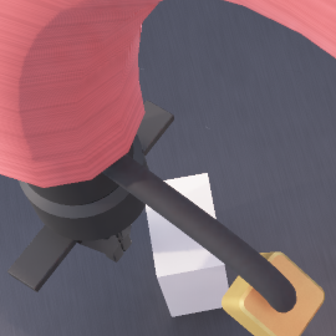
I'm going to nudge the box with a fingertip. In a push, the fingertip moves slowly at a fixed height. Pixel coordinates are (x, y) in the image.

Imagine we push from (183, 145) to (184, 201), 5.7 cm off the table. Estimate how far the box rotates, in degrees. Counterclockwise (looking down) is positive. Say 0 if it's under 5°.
0
